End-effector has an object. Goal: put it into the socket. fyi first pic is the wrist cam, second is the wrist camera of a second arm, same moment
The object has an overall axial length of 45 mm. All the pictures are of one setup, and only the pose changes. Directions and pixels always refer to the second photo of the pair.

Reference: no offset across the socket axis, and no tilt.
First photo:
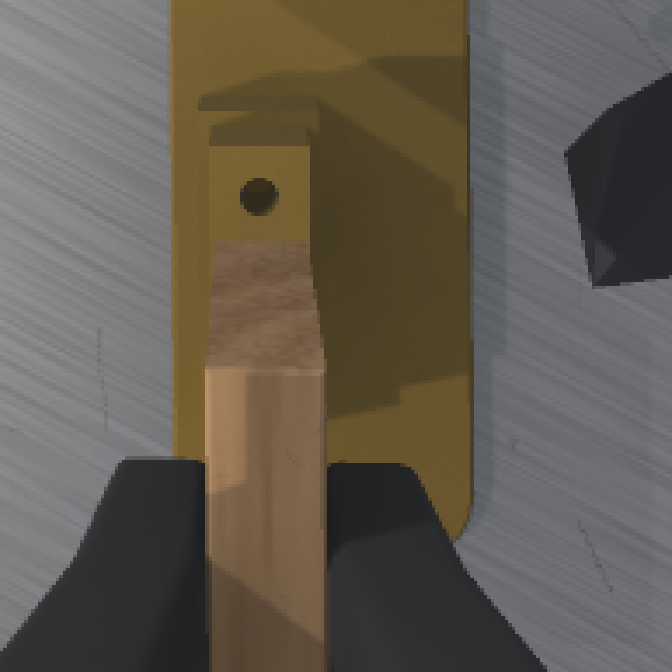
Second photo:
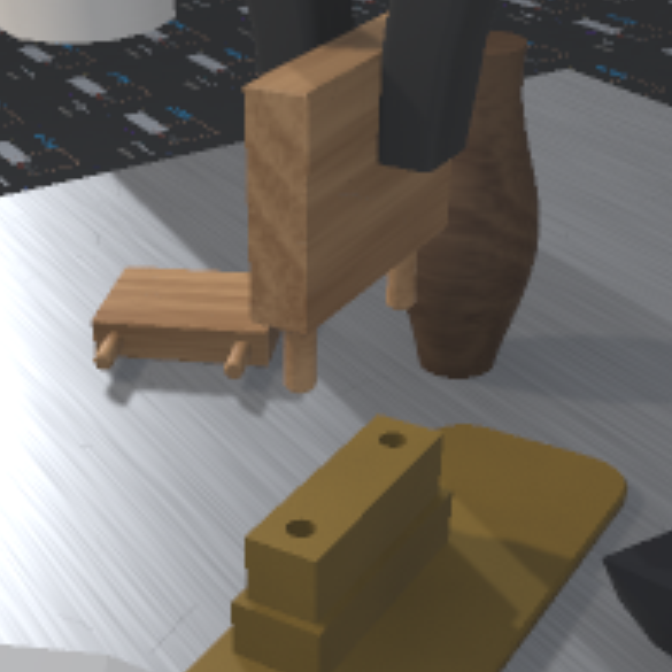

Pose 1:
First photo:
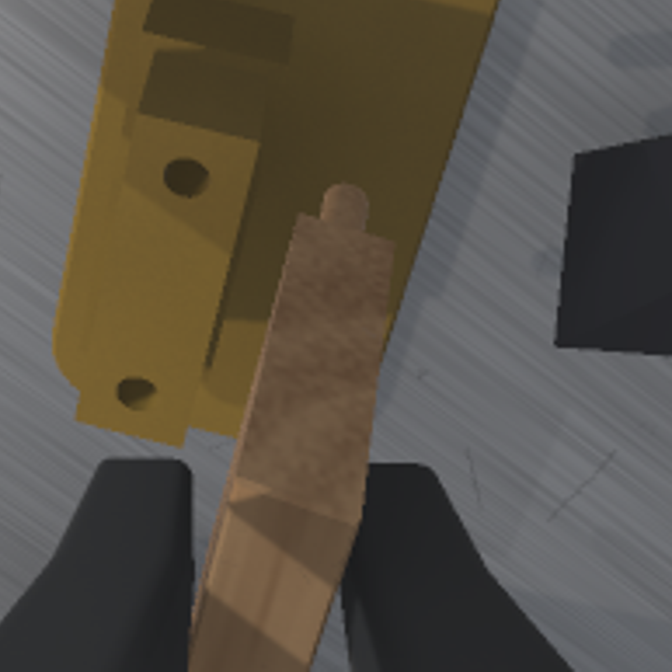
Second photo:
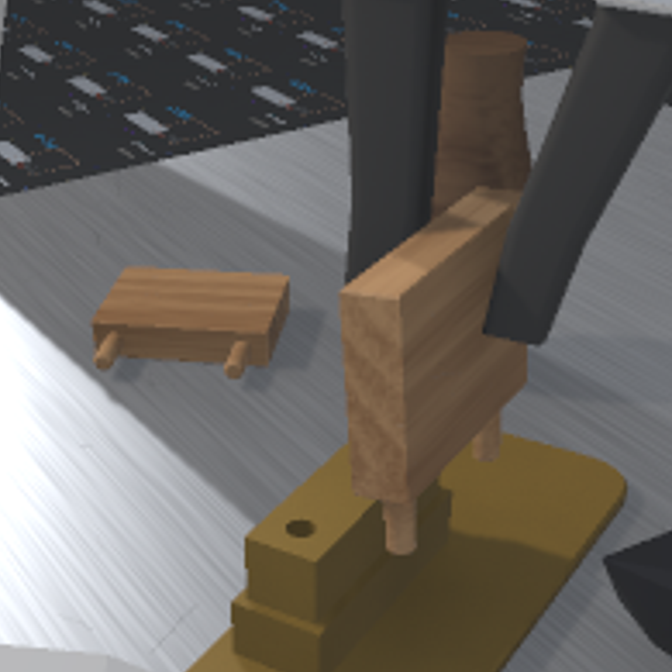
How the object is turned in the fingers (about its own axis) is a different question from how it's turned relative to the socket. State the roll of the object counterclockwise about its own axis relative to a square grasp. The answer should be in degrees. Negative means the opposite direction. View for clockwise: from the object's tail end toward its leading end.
-12

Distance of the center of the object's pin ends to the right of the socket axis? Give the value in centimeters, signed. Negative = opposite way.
1.68

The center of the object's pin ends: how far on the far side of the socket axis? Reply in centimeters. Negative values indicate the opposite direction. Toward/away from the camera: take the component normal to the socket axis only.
-0.54

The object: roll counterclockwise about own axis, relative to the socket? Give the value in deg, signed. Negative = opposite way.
0

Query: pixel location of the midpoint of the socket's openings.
[349, 482]

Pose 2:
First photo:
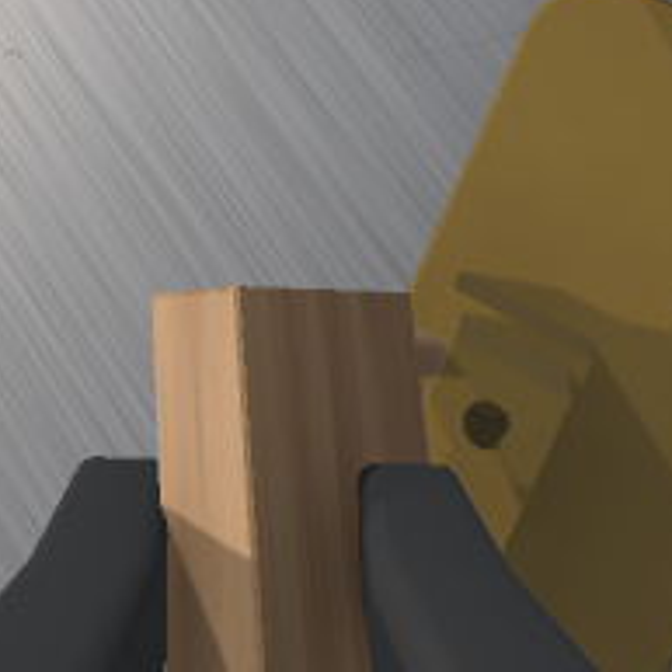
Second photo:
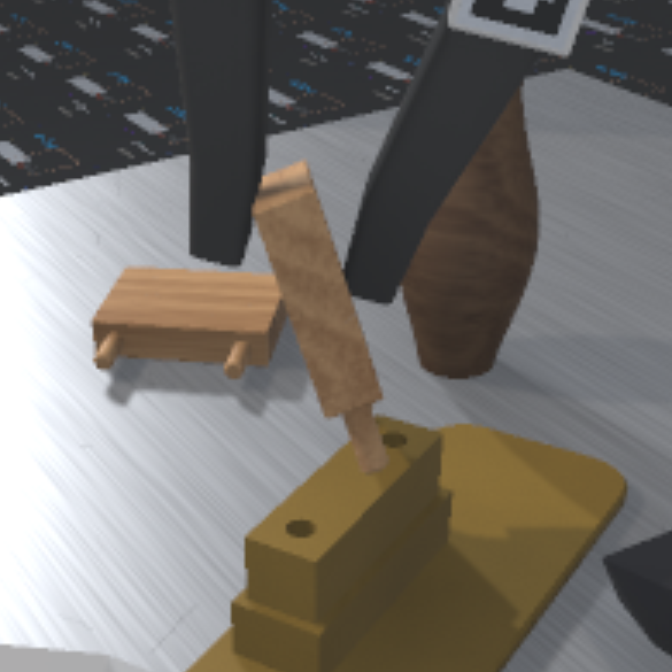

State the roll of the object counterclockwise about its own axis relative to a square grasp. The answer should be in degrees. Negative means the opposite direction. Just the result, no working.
4

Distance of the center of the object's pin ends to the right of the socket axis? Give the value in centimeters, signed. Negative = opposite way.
0.32

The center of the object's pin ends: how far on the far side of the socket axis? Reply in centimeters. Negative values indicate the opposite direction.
0.63

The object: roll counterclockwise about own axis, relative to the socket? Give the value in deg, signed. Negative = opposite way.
35

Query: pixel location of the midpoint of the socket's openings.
[349, 482]
